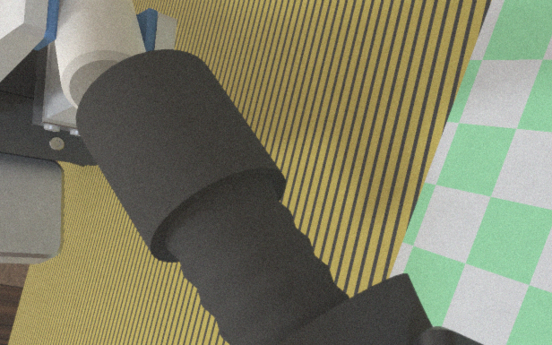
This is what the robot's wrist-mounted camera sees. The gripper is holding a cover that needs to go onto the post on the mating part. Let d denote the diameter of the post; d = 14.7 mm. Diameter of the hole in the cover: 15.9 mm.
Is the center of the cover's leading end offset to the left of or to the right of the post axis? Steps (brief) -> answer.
Leading end at (148, 105), post at (110, 91)
Gap along the axis ≈ 8.1 mm
Pushed straight on, it lands at (140, 72)
Its miss has a component of 33.4 px to the right
Scale that way ≈ 6.23 px/mm
Offset = 33.4 / 6.23 = 5.4 mm
=> Right
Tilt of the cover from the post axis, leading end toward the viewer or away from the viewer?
Toward
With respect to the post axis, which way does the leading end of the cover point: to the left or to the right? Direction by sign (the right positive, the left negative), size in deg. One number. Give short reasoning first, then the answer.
Leading end at (148, 105)
30 mm back along its center line: (244, 252)
If it were straight, that would be at (187, 257)
The difference has a component of 59.5 px to the right
At about 7.06 px/mm, that's 59.5 / 7.06 = 8.4 mm
Its tail end leans asin(8.4 / 30) = 16° that way, so its leading end points to the left
=> -16
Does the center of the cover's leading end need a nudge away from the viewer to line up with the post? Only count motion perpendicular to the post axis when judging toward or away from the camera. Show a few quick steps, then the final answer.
Leading end at (148, 105), post at (110, 91)
Gap along the axis ≈ 8.1 mm
Pushed straight on, it lands at (140, 72)
Its miss has a component of 16.1 px toward the viewer
Scale that way ≈ 4.89 px/mm
Offset = 16.1 / 4.89 = 3.3 mm
=> Yes
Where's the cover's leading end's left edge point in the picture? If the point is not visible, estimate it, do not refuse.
(77, 130)
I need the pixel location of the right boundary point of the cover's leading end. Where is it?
(212, 83)
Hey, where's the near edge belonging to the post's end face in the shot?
(102, 60)
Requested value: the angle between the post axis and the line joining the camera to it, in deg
40°
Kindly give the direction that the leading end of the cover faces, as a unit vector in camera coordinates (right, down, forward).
[-0.56, -0.81, 0.19]
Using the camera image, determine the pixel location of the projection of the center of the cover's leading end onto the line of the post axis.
(117, 124)
